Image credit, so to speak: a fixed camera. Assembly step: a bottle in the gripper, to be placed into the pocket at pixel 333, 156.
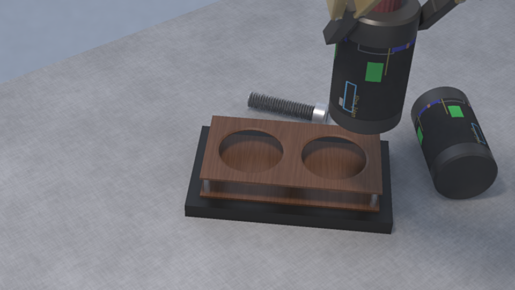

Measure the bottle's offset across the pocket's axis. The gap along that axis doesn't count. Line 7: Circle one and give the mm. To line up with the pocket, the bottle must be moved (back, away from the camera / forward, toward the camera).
Back, away from the camera, 38.2 mm

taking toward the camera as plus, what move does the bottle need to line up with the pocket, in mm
-38.2 mm

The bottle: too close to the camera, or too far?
Too close

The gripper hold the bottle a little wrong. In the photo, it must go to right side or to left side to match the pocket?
Left side

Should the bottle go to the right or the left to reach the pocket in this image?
The left

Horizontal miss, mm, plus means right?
19.5 mm
